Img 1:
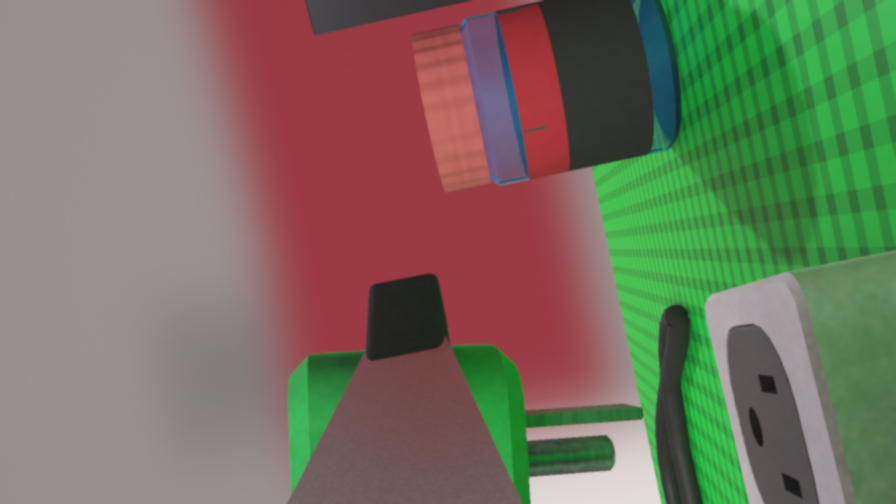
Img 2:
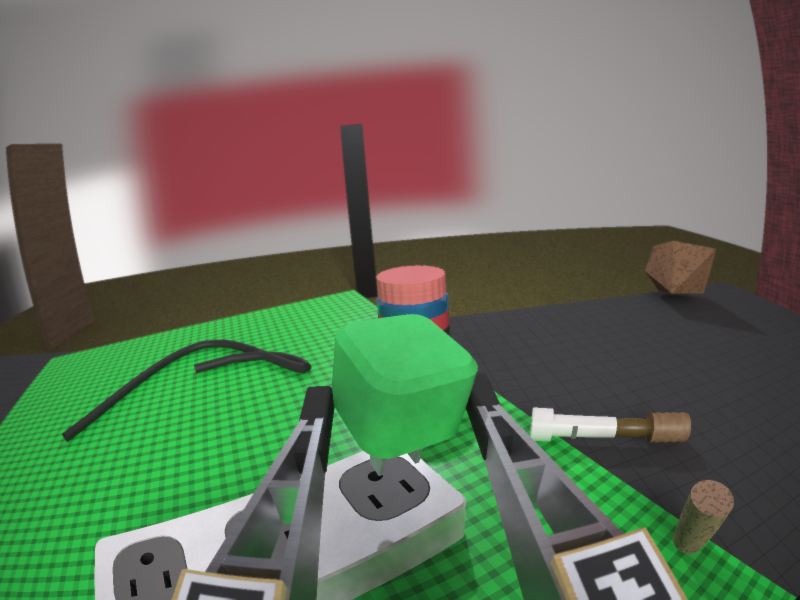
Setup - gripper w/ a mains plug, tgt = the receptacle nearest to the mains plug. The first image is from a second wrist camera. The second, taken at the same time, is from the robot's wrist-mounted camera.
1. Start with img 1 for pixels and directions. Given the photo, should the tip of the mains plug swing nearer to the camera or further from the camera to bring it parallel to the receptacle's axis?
Nearer

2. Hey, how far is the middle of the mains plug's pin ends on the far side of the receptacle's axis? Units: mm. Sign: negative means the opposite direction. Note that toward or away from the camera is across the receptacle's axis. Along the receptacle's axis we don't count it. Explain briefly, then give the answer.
Img 1: tip at [625, 458], receptacle at [767, 430]
Img 2: tip at [386, 451], receptacle at [383, 485]
Let g be the gap along the axis, d the offset away from img 1's camera, and s the offset downward in img 1
s ≈ 0.1 mm
In img 1 it looks 17.7 mm out along the axis: 0.97 g + 0.24 d = 17.7
In img 2 it looks 2.5 mm across the axis (right is positive): -0.54 d - 0.84 s = 2.5
Solving: g = 19.4 mm, d = -4.8 mm
Answer: -4.8

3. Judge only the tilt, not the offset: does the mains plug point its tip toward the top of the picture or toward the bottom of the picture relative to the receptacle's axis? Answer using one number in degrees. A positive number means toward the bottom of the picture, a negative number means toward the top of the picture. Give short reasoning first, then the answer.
Tip at [625, 458]
10 mm back along its center line: [549, 464]
If it were straight, that would be at [548, 472]
The difference has a component of 8.2 px toward the top of the picture
At about 8.15 px/mm, that's 8.2 / 8.15 = 1.0 mm
Its rear end leans asin(1.0 / 10) = 6° that way, so its tip points toward the bottom of the picture
Answer: 6

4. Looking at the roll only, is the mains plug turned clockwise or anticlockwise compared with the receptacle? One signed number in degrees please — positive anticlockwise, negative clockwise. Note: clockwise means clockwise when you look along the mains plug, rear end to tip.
-2
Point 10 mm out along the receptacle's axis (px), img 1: [692, 444]
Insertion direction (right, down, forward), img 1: [0.98, -0.20, -0.06]
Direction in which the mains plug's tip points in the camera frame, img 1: [0.99, -0.04, 0.13]
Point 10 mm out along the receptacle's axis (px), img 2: [380, 465]
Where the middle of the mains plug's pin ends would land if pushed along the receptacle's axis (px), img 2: [391, 492]
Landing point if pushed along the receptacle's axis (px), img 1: [777, 429]
